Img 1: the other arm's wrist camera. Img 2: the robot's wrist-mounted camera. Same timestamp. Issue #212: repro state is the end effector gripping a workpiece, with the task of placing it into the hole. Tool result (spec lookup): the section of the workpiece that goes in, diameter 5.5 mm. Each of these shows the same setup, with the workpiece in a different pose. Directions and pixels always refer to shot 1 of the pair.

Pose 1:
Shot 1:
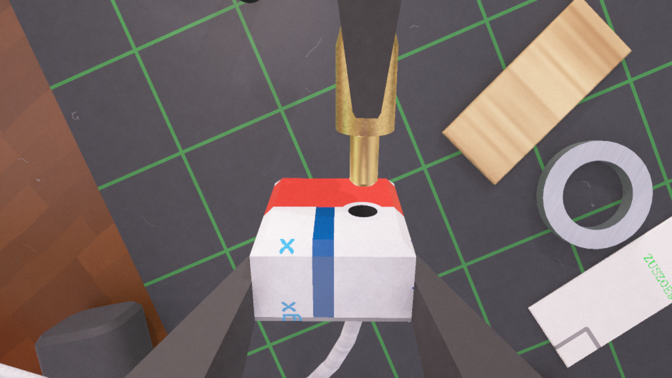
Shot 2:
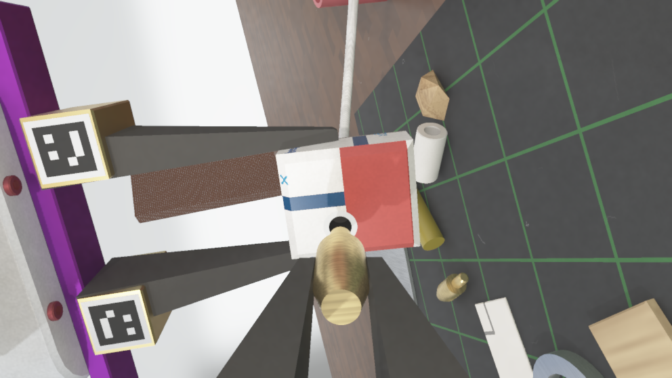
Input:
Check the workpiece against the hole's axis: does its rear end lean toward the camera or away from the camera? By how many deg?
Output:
0°
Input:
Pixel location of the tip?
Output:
(363, 183)
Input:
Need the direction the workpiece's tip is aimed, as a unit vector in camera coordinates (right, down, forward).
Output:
[0.00, 0.93, 0.37]

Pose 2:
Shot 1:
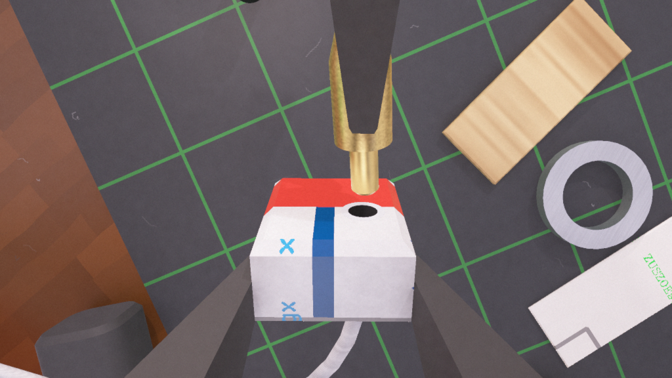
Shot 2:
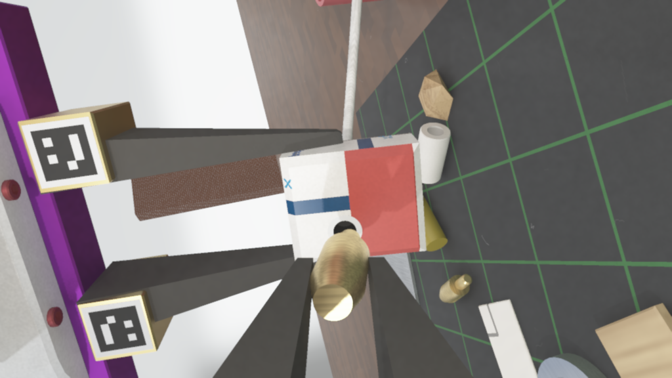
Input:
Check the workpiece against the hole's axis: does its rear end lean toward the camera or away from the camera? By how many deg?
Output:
toward, 7°
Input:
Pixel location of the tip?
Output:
(365, 190)
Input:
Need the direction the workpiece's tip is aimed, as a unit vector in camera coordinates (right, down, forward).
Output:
[0.07, 0.88, 0.48]

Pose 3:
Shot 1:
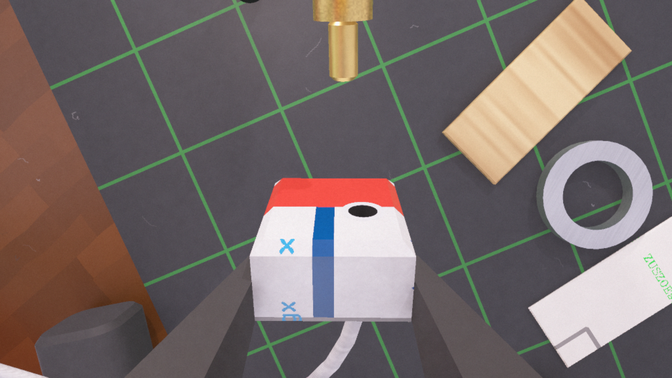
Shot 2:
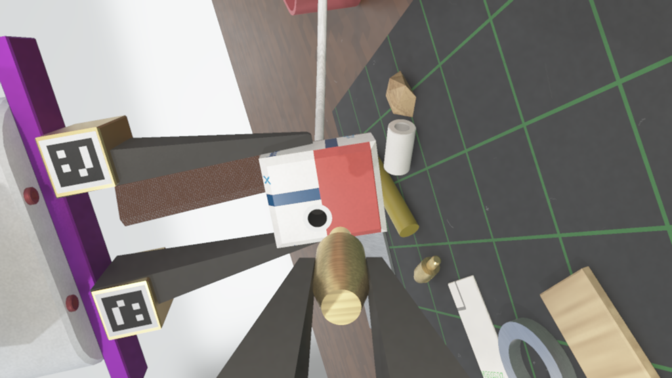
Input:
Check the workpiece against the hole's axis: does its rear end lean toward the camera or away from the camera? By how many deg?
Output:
toward, 2°
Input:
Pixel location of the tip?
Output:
(343, 79)
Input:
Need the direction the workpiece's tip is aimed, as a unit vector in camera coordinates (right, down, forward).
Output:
[0.02, 0.91, 0.41]

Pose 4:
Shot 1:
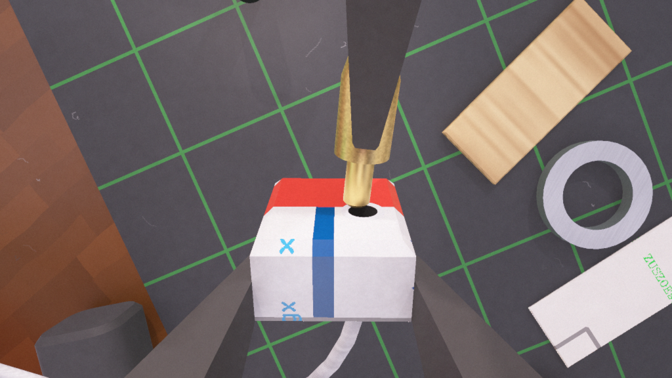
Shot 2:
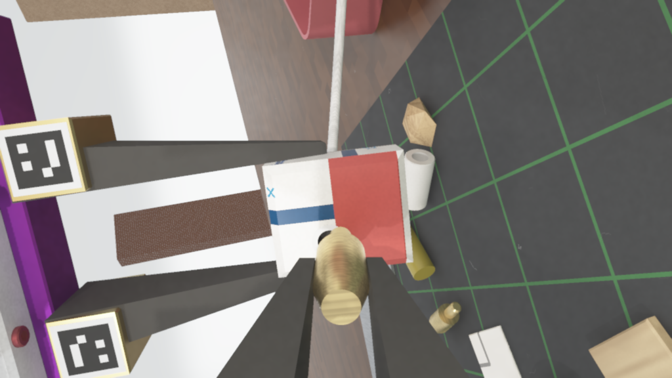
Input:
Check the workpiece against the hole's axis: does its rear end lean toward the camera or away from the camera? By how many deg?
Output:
toward, 2°
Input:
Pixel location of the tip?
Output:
(355, 203)
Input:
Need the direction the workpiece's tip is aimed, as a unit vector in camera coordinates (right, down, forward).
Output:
[-0.09, 0.91, 0.41]
